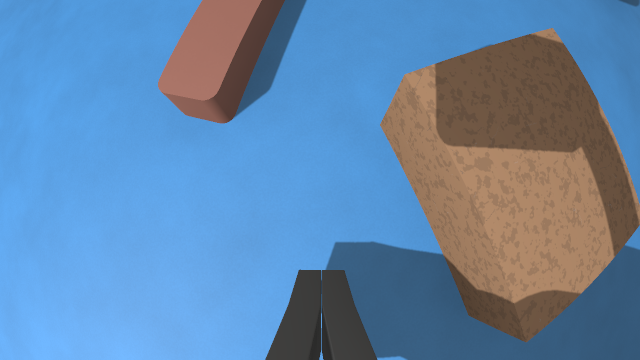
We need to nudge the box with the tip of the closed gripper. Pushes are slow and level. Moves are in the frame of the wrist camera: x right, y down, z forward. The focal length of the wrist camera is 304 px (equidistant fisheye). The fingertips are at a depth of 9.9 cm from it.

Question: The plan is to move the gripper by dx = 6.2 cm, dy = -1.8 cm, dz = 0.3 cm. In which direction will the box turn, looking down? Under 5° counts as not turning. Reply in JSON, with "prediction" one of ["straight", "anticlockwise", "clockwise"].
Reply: {"prediction": "anticlockwise"}

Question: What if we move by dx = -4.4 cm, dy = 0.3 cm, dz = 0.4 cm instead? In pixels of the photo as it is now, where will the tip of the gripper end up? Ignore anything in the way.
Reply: (204, 292)
